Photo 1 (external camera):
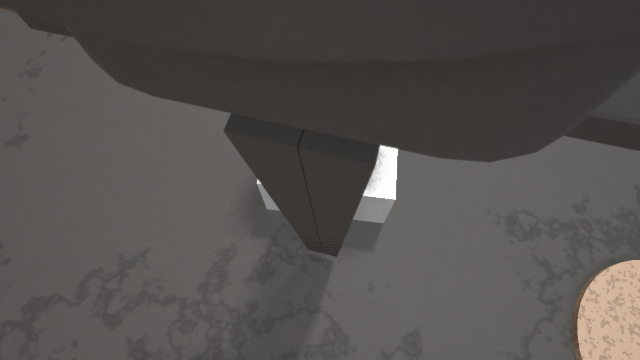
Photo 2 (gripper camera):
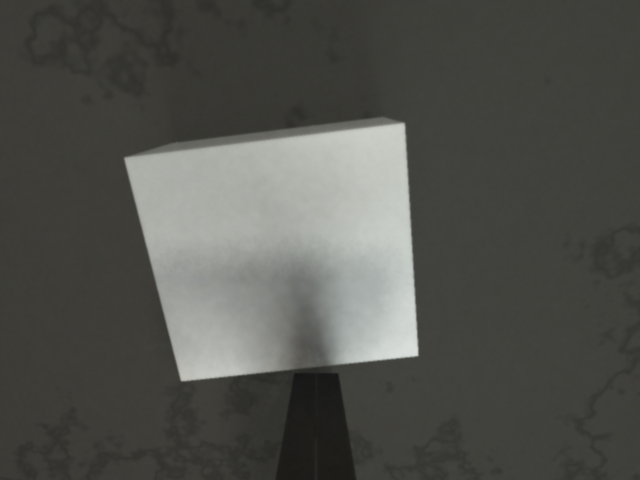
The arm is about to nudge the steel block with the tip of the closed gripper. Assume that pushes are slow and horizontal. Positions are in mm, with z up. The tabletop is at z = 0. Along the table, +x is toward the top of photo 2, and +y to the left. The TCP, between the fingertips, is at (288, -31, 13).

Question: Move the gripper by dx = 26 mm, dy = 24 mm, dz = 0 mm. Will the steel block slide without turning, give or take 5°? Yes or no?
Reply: No
